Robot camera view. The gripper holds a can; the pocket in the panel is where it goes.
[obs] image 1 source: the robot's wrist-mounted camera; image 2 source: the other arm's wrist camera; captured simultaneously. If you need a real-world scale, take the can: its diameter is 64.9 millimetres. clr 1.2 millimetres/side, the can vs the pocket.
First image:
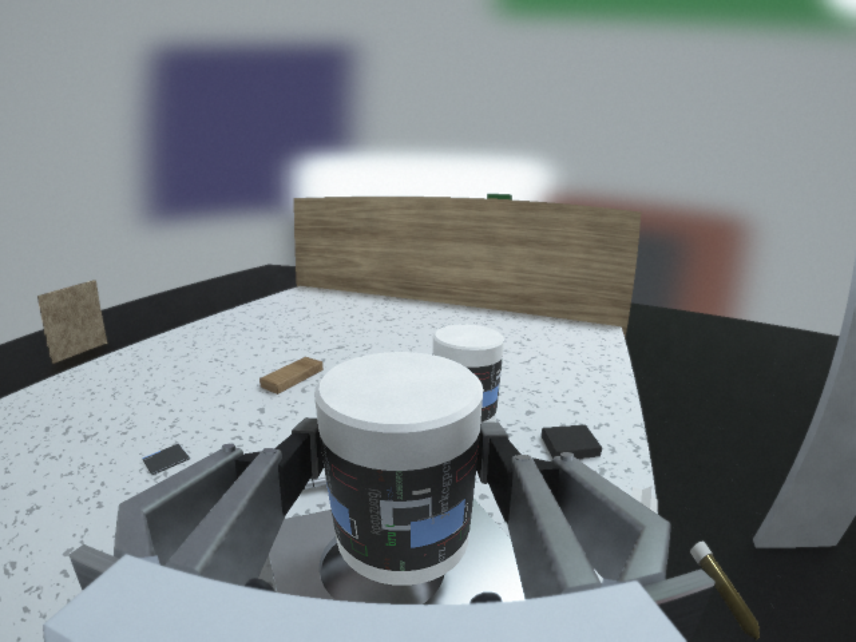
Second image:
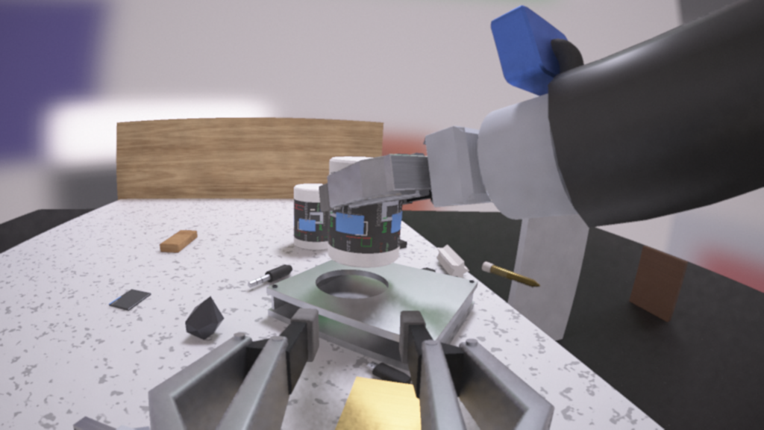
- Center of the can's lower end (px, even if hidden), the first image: (402, 536)
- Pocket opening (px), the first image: (381, 564)
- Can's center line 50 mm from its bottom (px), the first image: (400, 459)
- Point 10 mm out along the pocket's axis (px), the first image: (381, 553)
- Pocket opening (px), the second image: (352, 282)
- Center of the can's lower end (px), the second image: (363, 255)
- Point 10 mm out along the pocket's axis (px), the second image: (352, 272)
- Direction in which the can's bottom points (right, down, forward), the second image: [-0.05, 0.97, 0.23]
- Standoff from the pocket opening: 24 mm
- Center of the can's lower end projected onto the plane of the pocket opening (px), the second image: (362, 280)
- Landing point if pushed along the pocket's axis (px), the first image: (403, 564)
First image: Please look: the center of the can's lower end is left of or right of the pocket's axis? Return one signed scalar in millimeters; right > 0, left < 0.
11
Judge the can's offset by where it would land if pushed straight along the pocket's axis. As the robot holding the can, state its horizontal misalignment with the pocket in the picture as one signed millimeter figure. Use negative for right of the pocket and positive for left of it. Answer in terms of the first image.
-11 mm
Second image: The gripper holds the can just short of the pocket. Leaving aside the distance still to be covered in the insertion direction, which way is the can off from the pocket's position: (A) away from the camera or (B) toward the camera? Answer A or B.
A
